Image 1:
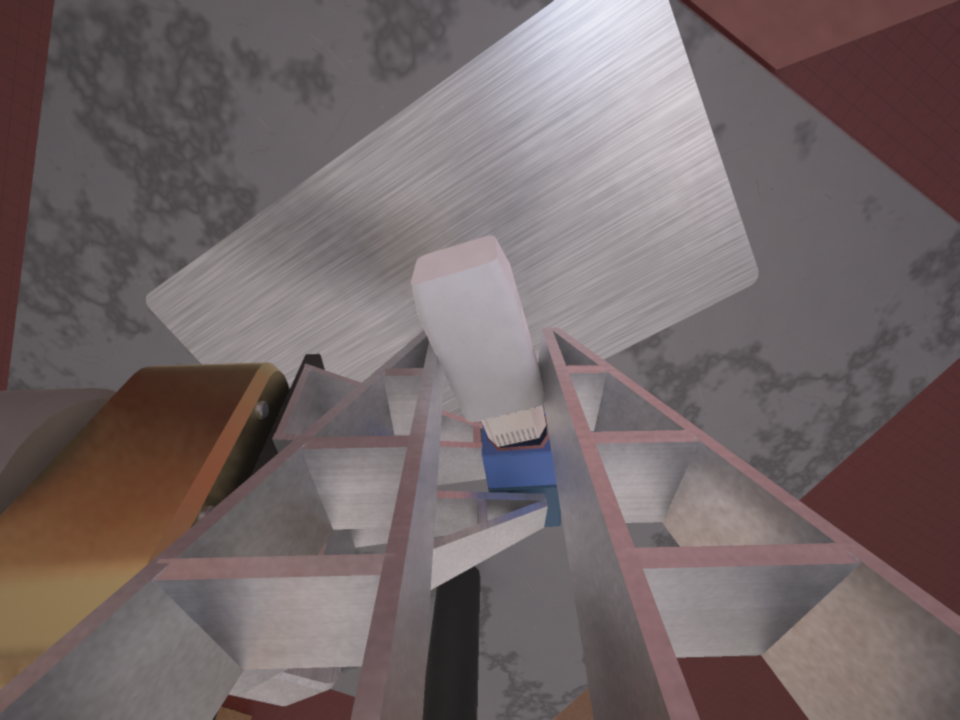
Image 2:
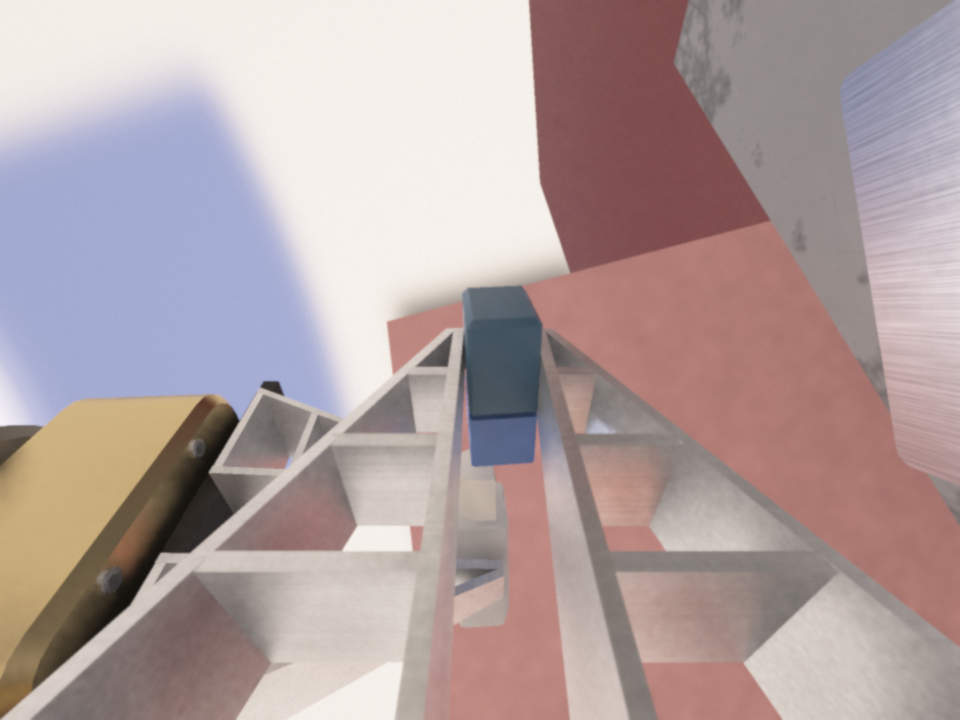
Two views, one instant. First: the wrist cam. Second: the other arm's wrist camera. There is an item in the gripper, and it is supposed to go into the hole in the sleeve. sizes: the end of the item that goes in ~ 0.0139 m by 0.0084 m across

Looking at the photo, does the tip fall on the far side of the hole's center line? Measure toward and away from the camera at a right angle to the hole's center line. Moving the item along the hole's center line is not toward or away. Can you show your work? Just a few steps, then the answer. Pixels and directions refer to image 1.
Image 1: tip at (517, 429), hole at (519, 433)
Image 2: tip at (475, 462), hole at (498, 437)
Let g be the gap along the axis, d the offset away from image 1's camera, and s the offset to the right in image 1
s ≈ -0.4 mm
In image 1 it looks 0.9 mm out along the axis: 0.68 g + 0.73 d = 0.9
In image 2 it looks -5.4 mm across the axis (right is positive): 1.0 d - 0.09 s = -5.4
Solving: g = 7.2 mm, d = -5.4 mm
So: No

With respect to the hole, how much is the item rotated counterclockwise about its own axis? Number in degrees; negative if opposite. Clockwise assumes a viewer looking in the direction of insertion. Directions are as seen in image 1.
2

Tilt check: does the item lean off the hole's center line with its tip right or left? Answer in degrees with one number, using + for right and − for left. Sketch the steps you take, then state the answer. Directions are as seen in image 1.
Tip at (517, 429)
30 mm back along its center line: (479, 327)
If it were straight, that would be at (505, 322)
The difference has a component of 26.7 px left
At about 5.12 px/mm, that's 26.7 / 5.12 = 5.2 mm
Its tail end leans asin(5.2 / 30) = 10° that way, so its tip points right
So: 10
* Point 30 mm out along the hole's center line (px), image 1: (509, 337)
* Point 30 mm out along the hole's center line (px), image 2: (497, 523)
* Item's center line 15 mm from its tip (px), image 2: (477, 513)
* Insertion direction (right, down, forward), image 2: [-0.01, -0.87, -0.50]
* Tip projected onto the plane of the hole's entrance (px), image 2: (475, 439)
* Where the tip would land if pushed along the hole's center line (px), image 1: (519, 449)
